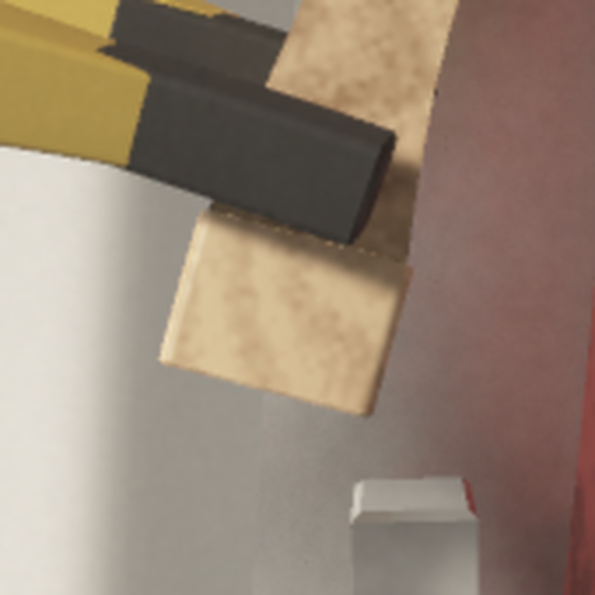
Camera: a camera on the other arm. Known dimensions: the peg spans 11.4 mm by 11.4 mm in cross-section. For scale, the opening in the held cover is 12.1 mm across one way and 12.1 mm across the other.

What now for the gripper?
Tilt the held cover's tail end 18 degrees left and 11 degrees towards the camera, pivoting on its leading end. Twist it 3 degrees clockwise, as seen from its tail end. Shift the held cover 13 mm right and 3 mm away from the camera. Then guide it straight on.
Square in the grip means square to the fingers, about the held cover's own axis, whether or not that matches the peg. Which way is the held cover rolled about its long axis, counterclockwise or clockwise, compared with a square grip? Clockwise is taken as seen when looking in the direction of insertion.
counterclockwise
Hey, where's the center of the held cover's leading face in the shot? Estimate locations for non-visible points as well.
(268, 388)
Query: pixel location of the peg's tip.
(413, 493)
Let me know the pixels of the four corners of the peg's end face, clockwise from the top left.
(362, 480), (461, 477), (468, 508), (360, 511)
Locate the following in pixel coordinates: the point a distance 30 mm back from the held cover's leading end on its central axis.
(361, 68)
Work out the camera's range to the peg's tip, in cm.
10.2 cm
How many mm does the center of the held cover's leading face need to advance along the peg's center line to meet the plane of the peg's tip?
11 mm
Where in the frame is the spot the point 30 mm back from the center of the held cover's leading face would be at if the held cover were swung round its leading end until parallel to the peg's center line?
(254, 44)
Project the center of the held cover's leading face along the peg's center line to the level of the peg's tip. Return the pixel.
(275, 510)
